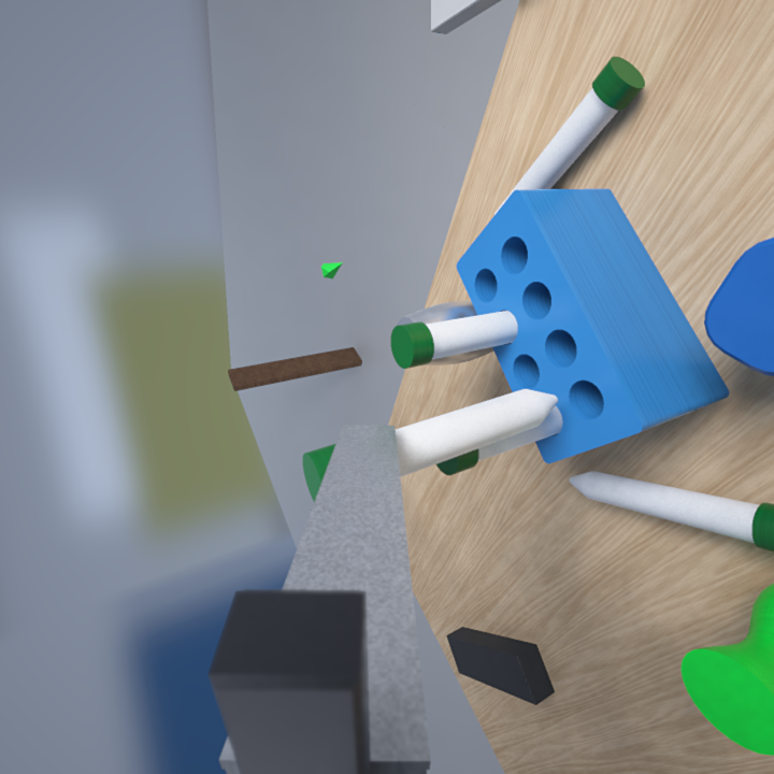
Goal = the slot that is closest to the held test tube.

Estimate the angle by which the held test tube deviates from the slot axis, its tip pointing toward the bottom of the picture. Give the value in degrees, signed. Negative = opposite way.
-1

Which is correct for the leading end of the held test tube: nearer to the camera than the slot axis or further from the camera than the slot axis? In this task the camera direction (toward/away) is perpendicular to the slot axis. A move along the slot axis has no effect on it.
further

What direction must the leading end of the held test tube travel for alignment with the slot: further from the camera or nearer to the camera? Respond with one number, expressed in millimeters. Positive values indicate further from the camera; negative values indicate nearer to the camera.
-5.0

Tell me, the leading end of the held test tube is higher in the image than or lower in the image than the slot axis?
higher

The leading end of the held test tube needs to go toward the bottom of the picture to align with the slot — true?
yes

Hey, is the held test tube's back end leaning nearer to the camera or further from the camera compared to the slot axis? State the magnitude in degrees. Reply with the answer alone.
1° further
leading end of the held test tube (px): (554, 399)
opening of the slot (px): (585, 400)
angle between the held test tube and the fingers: 61°
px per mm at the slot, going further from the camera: 2.1
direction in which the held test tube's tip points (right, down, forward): [0.87, -0.23, 0.43]
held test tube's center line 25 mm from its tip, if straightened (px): (505, 414)
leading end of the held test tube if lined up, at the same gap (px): (567, 406)
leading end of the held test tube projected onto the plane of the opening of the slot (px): (572, 394)
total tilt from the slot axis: 2°
